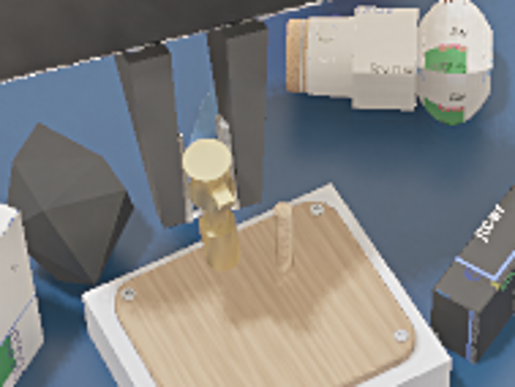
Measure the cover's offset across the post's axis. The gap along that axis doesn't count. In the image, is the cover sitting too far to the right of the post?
No

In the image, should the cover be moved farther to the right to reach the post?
Yes

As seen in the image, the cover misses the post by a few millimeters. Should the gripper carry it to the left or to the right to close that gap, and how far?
To the right, 17.7 mm

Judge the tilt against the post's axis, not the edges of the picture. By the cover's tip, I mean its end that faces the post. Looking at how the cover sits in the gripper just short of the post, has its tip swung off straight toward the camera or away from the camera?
Its tip has swung 8° away from the camera.

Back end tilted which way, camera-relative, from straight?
Toward the camera.

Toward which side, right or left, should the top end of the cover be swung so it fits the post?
right

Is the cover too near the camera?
Yes
